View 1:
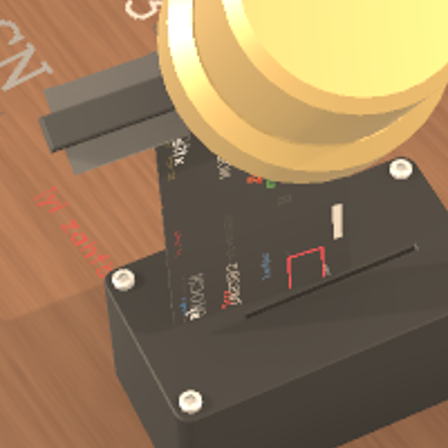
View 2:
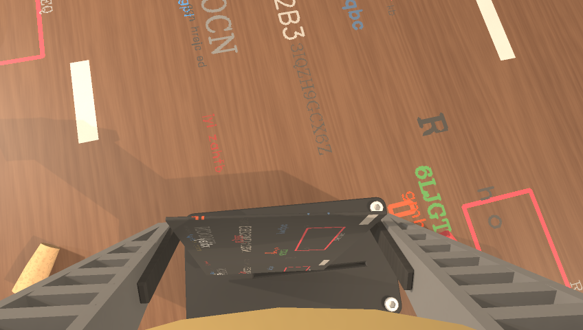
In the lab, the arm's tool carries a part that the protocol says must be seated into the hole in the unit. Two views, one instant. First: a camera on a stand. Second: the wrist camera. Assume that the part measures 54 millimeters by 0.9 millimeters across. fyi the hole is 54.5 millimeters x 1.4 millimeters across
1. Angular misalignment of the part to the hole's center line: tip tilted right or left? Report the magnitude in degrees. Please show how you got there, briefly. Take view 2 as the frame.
Tip at (266, 271)
50 mm back along its center line: (272, 247)
If it were straight, that would be at (265, 280)
The difference has a component of 5.9 px right
At about 3.04 px/mm, that's 5.9 / 3.04 = 1.9 mm
Its rear end leans asin(1.9 / 50) = 2° that way, so its tip points left
Answer: Left, 2°

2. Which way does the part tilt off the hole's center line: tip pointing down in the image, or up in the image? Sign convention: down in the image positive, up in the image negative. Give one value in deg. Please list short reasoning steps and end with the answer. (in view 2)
Tip at (266, 271)
50 mm back along its center line: (272, 247)
If it were straight, that would be at (265, 280)
The difference has a component of 32.5 px up in the image
At about 3.15 px/mm, that's 32.5 / 3.15 = 10.3 mm
Its rear end leans asin(10.3 / 50) = 12° that way, so its tip points down in the image
Answer: 12

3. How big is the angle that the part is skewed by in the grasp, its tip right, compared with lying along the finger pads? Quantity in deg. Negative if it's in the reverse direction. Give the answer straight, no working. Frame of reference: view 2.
-4

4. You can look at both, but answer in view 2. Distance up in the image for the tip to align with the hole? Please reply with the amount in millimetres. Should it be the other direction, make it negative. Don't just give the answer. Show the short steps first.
Tip at (266, 271), hole at (310, 269)
Gap along the axis ≈ 4.3 mm
Pushed straight in, it lands at (266, 271)
Its miss has a component of 1.3 px down in the image
Scale that way ≈ 2.19 px/mm
Offset = 1.3 / 2.19 = 0.6 mm
Answer: 0.6

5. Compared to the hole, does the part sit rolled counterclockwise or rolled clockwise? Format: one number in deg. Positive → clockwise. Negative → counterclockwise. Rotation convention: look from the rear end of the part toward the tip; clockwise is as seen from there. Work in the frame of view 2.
3

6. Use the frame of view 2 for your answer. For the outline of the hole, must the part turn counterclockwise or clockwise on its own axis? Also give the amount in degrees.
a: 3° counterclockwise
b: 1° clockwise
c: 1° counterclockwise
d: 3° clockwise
a

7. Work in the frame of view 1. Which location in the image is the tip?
(262, 295)

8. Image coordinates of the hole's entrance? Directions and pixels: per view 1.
(331, 281)

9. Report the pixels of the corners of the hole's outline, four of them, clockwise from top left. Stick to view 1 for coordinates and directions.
(247, 312), (411, 246), (413, 249), (249, 316)

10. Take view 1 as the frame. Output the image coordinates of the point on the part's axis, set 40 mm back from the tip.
(255, 189)

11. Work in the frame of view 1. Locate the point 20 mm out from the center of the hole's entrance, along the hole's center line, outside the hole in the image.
(332, 240)

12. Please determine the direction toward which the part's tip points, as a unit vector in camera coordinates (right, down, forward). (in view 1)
[0.05, 0.73, 0.68]

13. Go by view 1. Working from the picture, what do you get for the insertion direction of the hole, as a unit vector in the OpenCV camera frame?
[0.01, 0.57, 0.82]

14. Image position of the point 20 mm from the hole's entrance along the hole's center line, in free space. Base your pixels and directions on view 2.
(316, 272)

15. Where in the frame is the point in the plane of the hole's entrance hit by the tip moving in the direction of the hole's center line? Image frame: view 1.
(263, 304)

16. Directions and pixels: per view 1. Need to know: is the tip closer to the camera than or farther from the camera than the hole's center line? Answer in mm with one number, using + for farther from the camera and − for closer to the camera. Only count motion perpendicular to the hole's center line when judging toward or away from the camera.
-8.0
